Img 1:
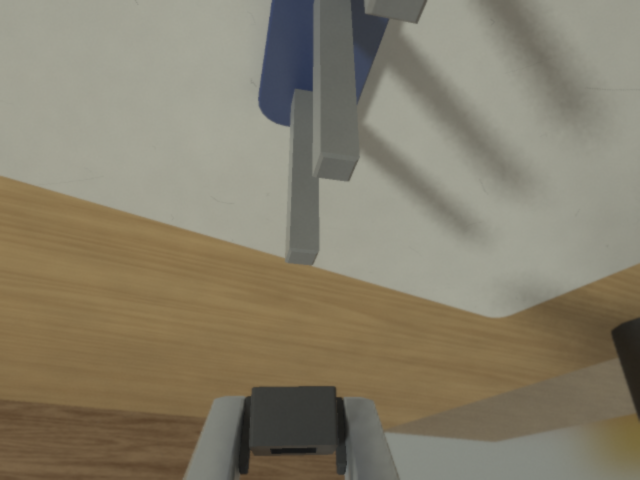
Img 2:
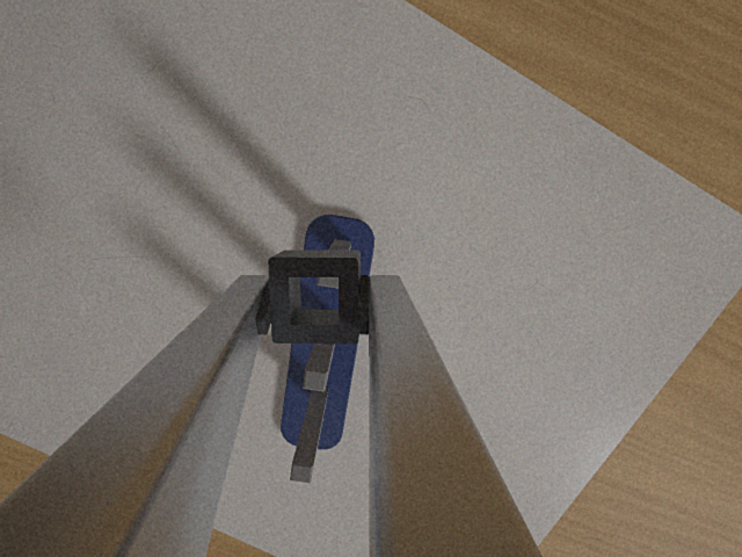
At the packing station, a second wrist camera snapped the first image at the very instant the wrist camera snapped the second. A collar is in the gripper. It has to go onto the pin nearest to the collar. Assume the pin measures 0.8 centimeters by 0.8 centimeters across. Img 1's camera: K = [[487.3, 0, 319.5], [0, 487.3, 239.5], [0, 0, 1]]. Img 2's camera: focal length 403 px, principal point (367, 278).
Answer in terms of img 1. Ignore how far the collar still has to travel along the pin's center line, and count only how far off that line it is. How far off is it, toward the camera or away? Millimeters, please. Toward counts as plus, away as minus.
-4 mm

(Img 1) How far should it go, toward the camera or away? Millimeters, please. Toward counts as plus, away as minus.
+4 mm

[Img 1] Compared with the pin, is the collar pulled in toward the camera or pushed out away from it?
Pushed out

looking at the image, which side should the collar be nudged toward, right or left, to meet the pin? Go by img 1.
right

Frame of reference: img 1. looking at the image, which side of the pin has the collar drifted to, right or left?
left

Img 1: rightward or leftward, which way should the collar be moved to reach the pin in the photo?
rightward
